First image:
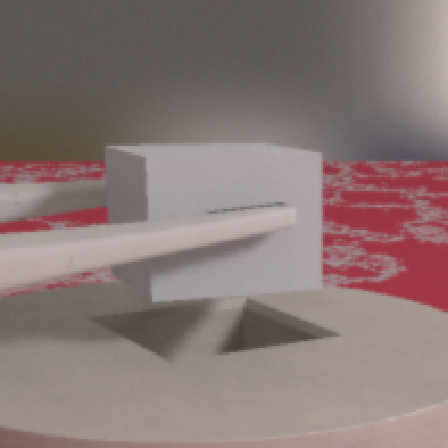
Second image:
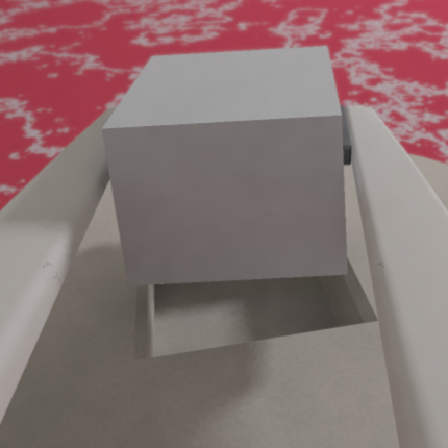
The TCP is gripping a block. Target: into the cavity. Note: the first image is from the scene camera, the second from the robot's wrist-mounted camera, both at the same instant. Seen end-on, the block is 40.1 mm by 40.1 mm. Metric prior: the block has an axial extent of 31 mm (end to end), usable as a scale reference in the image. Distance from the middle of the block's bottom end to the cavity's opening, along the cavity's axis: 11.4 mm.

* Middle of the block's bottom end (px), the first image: (213, 281)
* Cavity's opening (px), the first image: (212, 326)
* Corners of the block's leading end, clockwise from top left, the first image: (111, 273), (264, 263), (322, 289), (152, 302)
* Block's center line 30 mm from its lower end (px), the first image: (209, 154)
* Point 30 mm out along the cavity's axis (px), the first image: (211, 203)
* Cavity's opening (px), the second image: (244, 265)
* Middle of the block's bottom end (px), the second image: (244, 219)
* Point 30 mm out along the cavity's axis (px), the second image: (238, 139)
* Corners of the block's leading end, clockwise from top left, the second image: (168, 178), (332, 169), (347, 274), (128, 286)
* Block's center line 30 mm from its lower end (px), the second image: (232, 87)
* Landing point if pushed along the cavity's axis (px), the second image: (247, 265)
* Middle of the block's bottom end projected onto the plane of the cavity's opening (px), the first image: (213, 326)

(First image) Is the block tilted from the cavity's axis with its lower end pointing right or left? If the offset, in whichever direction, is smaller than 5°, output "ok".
ok

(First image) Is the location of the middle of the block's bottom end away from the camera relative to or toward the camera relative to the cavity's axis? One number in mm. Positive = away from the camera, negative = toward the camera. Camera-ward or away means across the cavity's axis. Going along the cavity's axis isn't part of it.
-0.6

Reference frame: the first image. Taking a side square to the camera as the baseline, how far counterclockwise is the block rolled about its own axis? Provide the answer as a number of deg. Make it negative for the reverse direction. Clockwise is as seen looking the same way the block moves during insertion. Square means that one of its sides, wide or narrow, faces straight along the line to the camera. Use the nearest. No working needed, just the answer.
+17

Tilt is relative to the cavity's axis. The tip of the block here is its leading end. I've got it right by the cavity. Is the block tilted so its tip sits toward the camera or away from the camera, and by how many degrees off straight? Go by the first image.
Tip toward the camera, 2°

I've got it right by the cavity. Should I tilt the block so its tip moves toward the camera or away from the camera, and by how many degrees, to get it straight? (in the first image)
Tip away from the camera, 2°

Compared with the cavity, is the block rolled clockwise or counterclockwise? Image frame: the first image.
Clockwise
